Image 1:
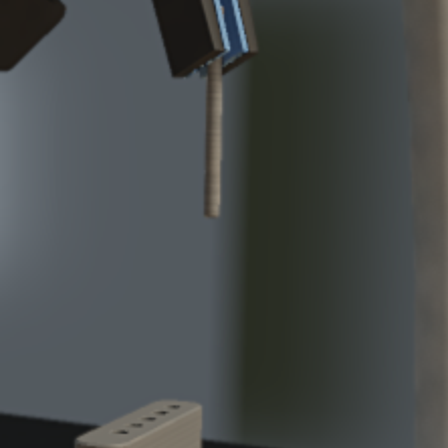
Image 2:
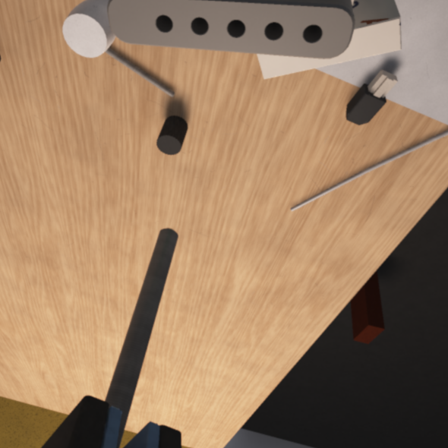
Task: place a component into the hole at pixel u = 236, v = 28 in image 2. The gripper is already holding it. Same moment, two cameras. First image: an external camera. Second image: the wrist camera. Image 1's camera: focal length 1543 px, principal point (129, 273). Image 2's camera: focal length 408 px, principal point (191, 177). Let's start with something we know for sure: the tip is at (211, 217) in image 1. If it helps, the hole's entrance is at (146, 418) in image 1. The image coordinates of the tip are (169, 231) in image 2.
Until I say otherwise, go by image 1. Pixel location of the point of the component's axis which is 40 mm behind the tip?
(214, 82)
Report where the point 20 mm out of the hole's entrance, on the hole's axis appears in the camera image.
(148, 355)
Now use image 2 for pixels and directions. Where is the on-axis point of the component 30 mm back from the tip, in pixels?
(132, 356)
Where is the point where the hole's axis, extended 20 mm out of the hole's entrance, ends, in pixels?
(227, 60)
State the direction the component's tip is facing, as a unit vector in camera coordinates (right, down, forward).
[0.20, -0.69, 0.69]
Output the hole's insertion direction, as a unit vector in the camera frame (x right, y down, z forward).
[0.20, -0.69, 0.69]
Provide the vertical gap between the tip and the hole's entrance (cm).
6.38 cm
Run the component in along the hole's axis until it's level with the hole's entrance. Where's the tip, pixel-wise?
(213, 88)
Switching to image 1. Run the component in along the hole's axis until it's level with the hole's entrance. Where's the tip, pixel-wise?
(206, 428)
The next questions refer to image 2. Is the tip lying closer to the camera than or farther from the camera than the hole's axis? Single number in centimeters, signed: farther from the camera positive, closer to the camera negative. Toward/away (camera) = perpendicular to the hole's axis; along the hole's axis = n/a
2.30
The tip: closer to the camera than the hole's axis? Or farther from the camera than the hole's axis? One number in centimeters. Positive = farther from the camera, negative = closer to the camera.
2.30
